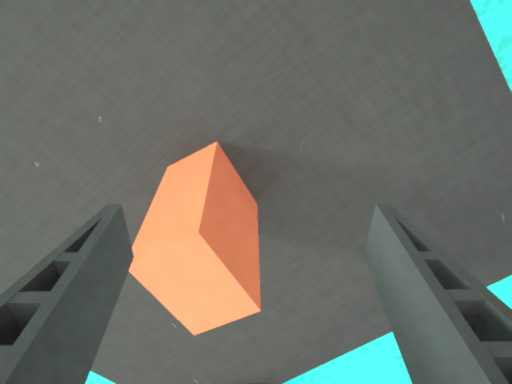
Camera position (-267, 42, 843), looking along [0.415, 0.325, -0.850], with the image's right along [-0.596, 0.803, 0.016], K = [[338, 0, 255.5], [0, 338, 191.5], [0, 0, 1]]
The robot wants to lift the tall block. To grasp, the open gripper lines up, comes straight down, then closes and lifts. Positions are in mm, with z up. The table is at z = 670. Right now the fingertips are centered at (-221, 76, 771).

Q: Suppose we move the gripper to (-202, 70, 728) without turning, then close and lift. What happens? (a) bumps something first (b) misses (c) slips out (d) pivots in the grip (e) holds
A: c

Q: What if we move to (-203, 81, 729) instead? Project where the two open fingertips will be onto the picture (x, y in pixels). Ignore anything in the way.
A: (152, 199) and (314, 199)
